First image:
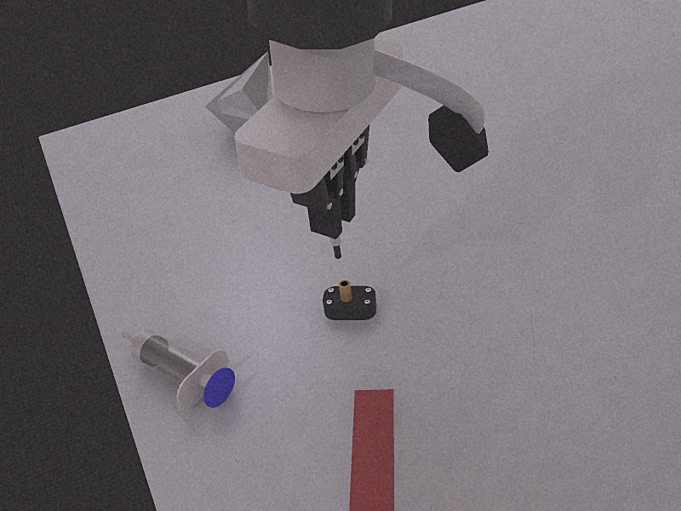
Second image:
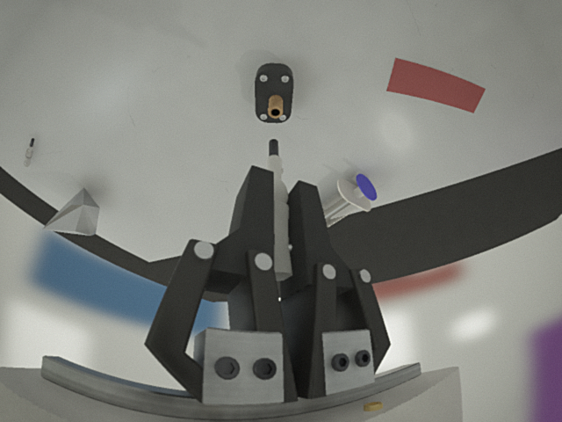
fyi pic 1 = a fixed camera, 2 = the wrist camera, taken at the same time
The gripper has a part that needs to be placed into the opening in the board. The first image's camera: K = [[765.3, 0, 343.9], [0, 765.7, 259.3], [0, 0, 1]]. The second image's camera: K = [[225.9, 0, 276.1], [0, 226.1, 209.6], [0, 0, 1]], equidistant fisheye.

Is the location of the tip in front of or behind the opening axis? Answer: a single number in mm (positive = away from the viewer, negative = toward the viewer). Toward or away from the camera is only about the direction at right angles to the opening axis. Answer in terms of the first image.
0.8
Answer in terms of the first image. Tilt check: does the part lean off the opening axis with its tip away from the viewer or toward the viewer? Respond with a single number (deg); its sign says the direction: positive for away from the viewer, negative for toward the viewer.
2
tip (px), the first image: (338, 256)
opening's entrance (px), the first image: (344, 283)
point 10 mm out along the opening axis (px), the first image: (343, 273)
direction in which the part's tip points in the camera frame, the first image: [0.11, 0.72, 0.68]
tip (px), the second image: (273, 142)
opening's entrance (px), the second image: (275, 112)
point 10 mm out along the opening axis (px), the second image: (275, 121)
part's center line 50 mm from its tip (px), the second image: (275, 232)
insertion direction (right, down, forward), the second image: [0.01, -0.83, 0.56]
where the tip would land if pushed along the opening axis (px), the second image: (274, 115)
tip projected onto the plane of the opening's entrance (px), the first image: (341, 283)
